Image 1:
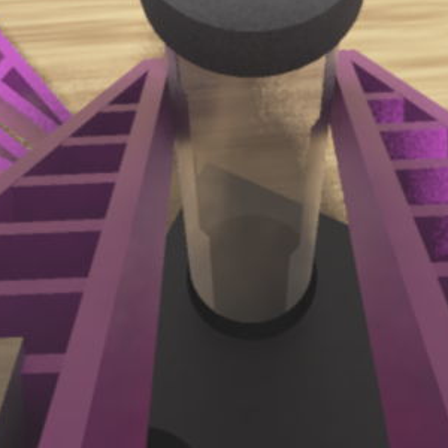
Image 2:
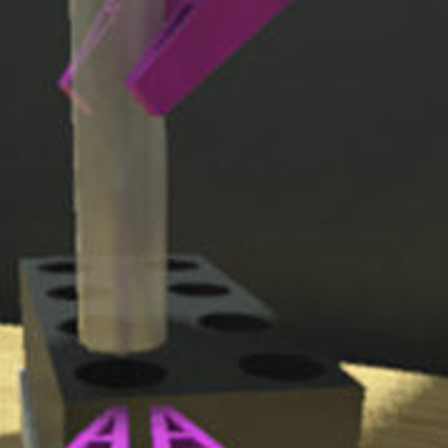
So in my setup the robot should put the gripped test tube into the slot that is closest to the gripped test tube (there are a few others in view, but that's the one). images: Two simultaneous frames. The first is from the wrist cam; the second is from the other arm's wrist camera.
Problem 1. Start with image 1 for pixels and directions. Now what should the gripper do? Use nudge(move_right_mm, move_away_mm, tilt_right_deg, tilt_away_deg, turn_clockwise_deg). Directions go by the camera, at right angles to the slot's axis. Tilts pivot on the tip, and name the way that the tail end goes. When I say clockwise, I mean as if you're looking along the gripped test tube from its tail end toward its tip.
nudge(0.0, 0.7, -1, -1, 0)
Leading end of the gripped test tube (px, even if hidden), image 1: [250, 265]
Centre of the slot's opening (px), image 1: [251, 276]
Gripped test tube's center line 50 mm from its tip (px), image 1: [251, 153]
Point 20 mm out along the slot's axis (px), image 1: [249, 240]
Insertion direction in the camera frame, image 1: [0.04, 0.44, 0.90]
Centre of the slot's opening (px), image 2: [120, 372]
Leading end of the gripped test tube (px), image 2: [123, 342]
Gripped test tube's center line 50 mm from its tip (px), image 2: [119, 152]
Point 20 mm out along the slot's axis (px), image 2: [121, 300]
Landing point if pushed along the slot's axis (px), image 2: [122, 372]
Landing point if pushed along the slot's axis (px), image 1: [251, 279]
